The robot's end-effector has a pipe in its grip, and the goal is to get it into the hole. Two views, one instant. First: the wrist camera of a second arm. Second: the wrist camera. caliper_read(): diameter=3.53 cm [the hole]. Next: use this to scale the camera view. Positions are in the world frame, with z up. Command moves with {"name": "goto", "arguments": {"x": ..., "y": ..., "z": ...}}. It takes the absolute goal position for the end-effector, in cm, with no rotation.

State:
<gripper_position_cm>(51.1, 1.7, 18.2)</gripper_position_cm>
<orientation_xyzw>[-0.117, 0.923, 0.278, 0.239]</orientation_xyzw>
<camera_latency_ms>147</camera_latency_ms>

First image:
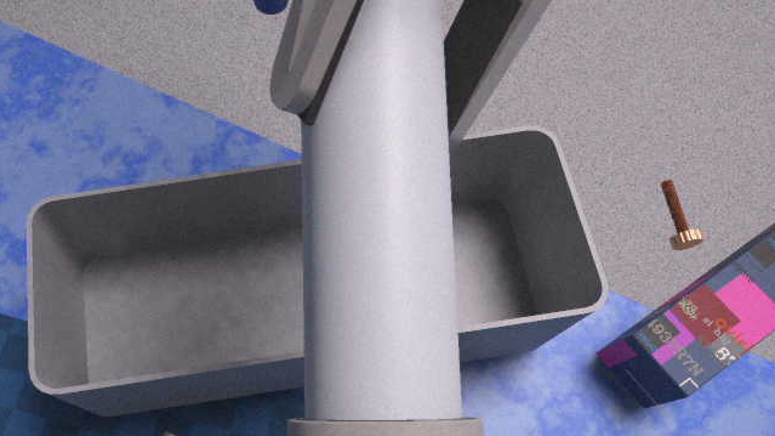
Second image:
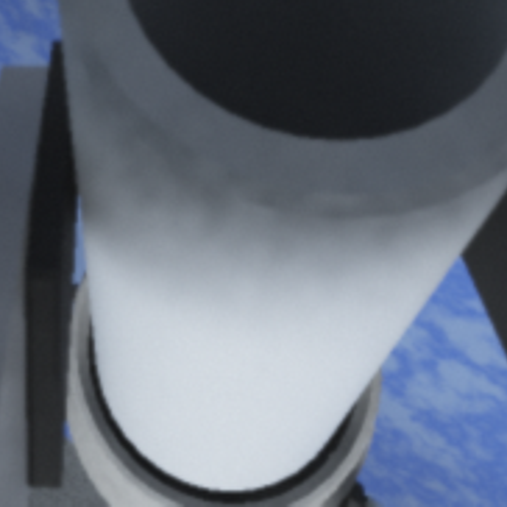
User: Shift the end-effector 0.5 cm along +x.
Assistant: {"name": "goto", "arguments": {"x": 51.6, "y": 1.7, "z": 18.2}}
